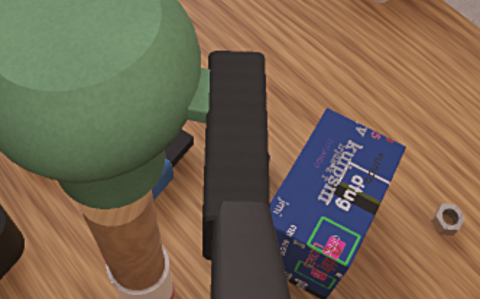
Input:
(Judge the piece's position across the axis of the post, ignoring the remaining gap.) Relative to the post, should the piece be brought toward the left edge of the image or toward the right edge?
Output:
It should be brought toward the left edge.

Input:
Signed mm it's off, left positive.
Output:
-1.3 mm

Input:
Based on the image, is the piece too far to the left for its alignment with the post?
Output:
No

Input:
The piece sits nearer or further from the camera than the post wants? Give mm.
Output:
Nearer, 7.2 mm.

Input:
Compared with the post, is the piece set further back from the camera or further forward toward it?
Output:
Further forward
